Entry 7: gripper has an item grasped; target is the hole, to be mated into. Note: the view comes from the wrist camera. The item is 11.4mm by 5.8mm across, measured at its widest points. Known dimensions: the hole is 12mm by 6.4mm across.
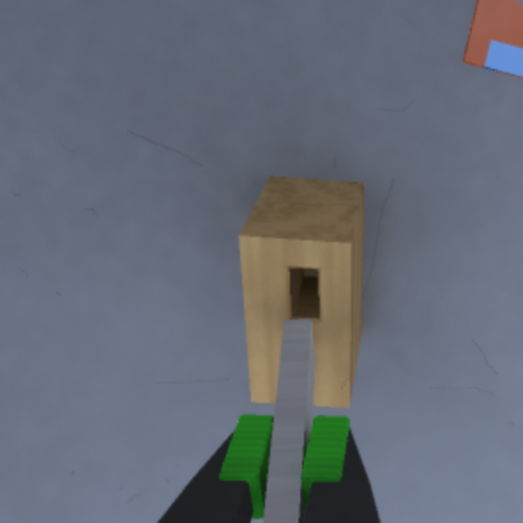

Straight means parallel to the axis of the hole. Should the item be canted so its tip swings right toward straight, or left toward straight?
Right
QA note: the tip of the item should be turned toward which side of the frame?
Right
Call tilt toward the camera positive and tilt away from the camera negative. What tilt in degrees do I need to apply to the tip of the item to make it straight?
-5°
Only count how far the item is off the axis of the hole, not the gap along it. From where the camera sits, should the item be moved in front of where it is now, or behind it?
in front
